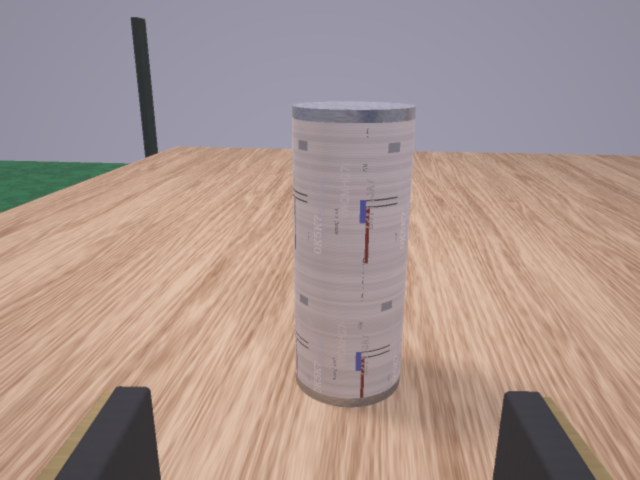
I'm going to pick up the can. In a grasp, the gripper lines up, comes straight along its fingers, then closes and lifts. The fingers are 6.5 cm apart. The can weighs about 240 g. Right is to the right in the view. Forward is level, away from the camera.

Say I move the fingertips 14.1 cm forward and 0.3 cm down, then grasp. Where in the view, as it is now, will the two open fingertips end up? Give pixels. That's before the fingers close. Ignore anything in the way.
[250, 234] and [393, 235]

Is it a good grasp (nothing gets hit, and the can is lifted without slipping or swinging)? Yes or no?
No

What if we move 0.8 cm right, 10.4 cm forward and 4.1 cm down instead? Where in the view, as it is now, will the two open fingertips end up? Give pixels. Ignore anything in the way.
[262, 349] and [421, 351]

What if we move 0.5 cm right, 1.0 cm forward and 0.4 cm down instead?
[199, 423] and [503, 427]
